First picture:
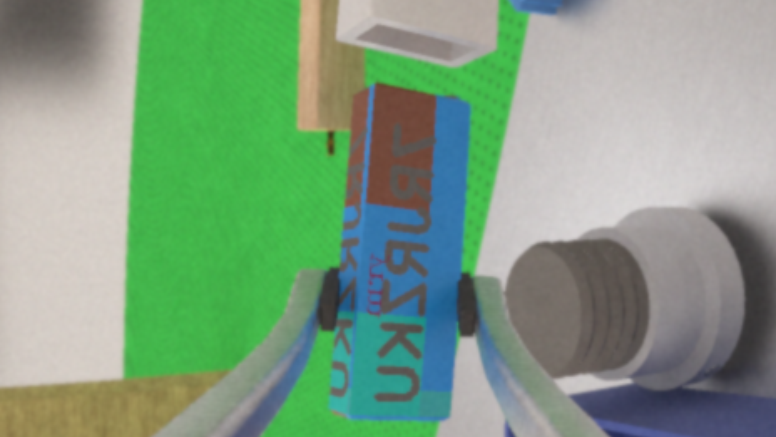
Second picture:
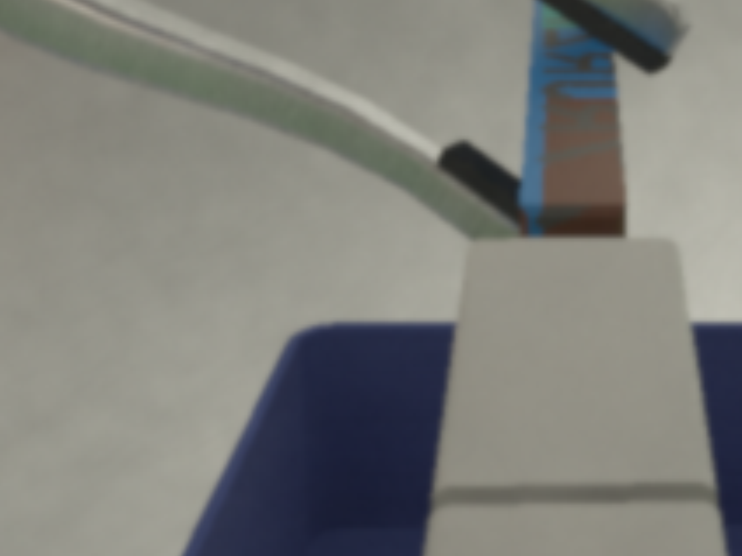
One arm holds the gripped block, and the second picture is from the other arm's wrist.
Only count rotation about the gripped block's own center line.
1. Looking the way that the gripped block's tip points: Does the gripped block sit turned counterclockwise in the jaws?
No
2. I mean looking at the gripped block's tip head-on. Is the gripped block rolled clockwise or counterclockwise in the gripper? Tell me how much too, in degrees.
Counterclockwise, 27°
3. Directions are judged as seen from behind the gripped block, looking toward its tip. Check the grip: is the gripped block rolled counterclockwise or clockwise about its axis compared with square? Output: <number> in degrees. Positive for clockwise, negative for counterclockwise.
27
